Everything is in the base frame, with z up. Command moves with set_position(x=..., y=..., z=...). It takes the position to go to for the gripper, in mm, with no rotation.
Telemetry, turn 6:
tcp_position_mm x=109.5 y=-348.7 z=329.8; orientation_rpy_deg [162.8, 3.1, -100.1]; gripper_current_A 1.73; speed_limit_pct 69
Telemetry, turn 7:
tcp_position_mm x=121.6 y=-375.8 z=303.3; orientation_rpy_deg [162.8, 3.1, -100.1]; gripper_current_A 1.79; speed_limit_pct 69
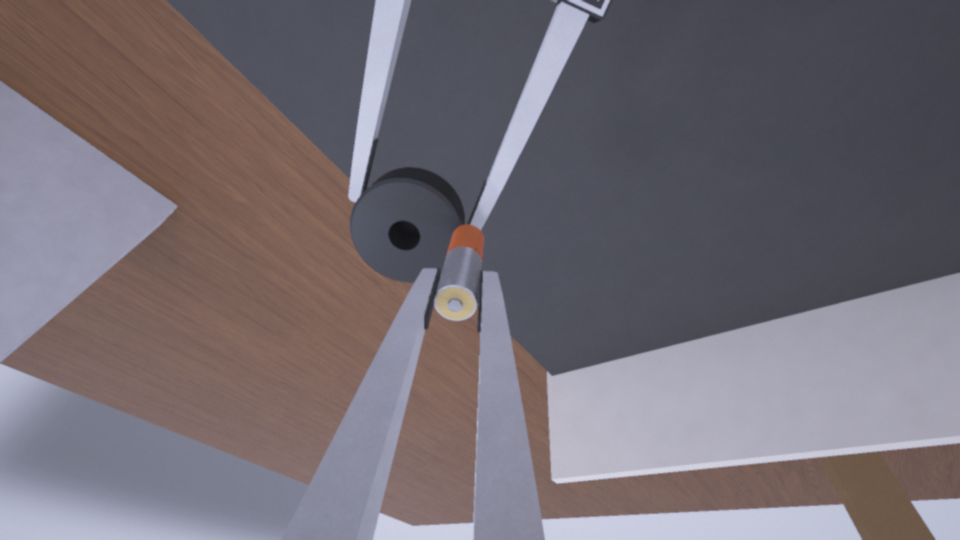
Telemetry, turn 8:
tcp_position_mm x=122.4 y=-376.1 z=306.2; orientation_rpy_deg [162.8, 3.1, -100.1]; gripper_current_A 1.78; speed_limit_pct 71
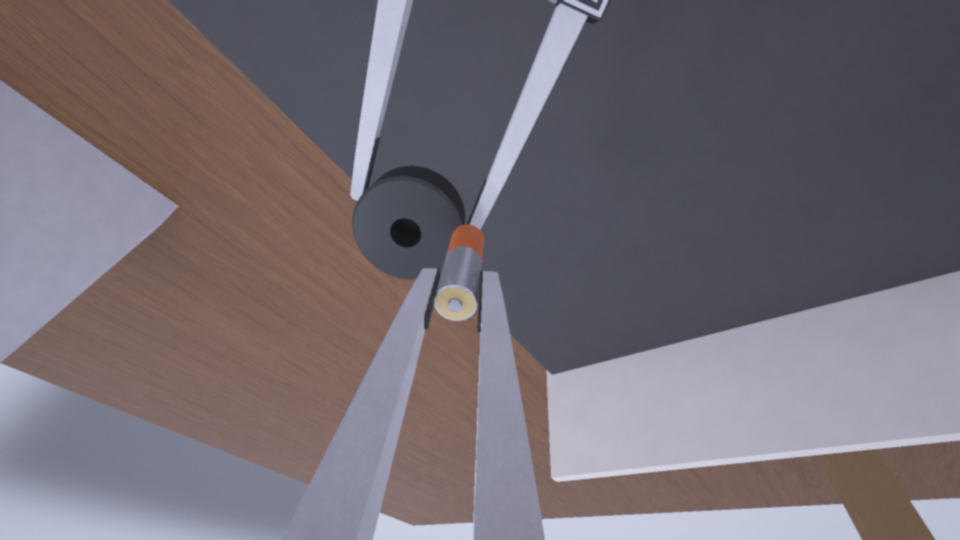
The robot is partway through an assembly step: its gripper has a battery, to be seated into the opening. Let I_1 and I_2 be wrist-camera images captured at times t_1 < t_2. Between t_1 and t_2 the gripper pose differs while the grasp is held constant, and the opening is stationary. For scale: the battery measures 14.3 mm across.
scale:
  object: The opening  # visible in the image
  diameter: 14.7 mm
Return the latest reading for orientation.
[162.8, 3.1, -100.1]
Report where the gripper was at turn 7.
x=121.6 y=-375.8 z=303.3
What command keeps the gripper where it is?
set_position(x=122.4, y=-376.1, z=306.2)
